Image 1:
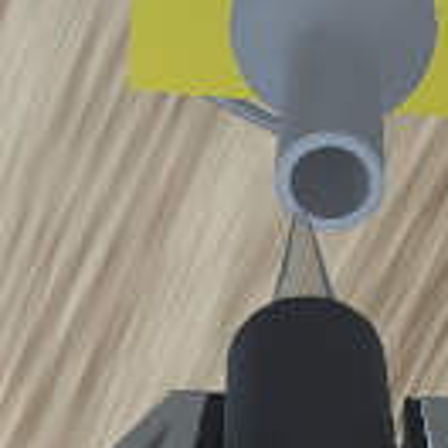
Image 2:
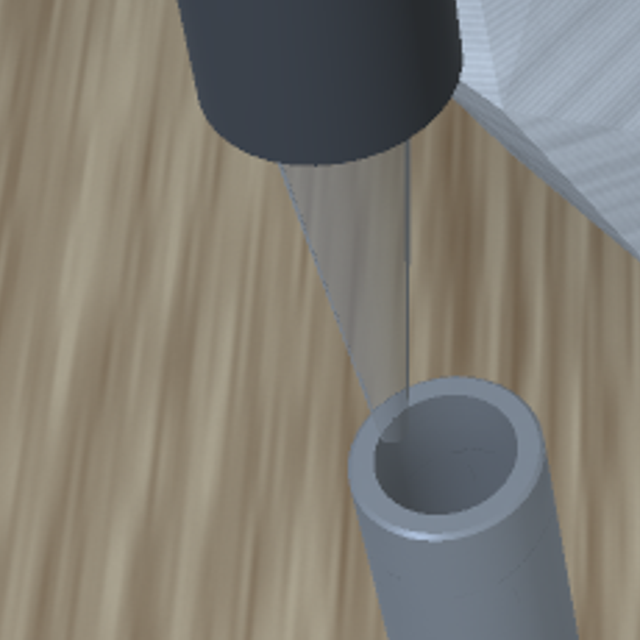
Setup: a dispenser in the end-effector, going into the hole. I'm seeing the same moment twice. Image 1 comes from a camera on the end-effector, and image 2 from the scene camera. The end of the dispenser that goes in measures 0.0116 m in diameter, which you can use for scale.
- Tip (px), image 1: (300, 217)
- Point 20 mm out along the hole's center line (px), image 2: (415, 307)
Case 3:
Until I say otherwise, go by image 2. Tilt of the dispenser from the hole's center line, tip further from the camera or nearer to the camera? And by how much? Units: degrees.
Nearer, 2.8°
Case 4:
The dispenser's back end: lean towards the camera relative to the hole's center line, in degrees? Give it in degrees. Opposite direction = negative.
-2.8
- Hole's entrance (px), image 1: (329, 183)
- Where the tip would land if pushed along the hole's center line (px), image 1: (302, 192)
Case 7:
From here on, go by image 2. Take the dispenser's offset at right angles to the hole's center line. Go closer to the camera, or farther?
Farther.
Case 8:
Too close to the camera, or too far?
Too close.
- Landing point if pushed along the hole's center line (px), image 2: (406, 487)
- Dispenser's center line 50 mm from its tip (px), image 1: (307, 402)
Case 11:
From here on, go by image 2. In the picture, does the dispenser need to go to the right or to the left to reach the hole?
It needs to go to the right.
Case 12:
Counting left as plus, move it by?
-3.7 mm
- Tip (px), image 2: (393, 431)
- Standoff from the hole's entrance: 7.9 mm
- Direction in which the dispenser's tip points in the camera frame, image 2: [-0.01, 0.75, 0.66]
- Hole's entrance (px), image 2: (445, 454)
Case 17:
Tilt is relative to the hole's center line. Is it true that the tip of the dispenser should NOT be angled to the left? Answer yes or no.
yes
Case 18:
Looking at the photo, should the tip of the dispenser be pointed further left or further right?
It should be pointed further right.
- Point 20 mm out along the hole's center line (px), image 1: (328, 248)
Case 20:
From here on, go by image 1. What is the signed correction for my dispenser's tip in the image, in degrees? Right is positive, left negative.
2.2°
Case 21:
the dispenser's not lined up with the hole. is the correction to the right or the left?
to the right
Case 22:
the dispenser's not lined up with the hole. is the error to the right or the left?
to the left
